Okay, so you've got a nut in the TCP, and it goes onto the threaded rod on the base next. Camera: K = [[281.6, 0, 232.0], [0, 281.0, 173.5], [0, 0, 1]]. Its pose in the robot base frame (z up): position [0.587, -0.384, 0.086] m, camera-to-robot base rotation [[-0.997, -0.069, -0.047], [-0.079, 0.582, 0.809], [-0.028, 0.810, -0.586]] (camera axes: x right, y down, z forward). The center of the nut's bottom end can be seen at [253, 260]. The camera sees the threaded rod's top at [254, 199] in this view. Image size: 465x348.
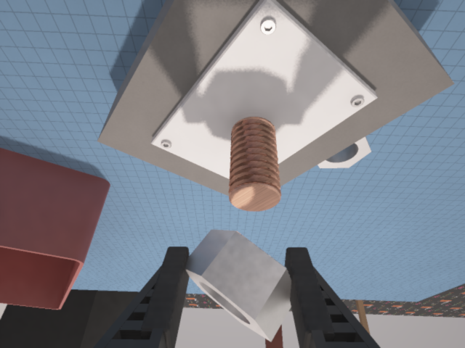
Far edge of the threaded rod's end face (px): [254, 211]
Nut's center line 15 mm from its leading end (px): [227, 297]
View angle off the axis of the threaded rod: 59°
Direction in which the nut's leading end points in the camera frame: [0.59, -0.68, 0.44]
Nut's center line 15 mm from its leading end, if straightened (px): [253, 306]
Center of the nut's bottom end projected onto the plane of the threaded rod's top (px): [252, 210]
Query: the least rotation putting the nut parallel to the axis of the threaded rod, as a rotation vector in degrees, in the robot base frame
[5, -34, 0]
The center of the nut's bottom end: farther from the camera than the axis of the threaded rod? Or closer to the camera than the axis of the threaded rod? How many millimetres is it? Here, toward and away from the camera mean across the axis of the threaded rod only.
Farther, 8 mm
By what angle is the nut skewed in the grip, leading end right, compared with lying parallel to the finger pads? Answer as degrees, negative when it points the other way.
+36
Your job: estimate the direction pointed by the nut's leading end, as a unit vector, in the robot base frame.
[-0.57, -0.09, -0.82]
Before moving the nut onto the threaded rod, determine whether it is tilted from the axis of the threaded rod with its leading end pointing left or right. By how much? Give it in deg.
Right, 35°
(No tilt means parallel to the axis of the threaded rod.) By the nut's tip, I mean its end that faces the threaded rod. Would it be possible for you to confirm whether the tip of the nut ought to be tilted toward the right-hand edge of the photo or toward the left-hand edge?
It ought to be tilted toward the left-hand edge.
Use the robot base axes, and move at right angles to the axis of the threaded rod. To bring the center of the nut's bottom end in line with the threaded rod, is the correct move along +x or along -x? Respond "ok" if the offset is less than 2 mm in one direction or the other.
ok
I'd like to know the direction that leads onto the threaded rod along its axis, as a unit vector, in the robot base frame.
[0.00, 0.00, -1.00]
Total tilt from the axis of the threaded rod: 35°
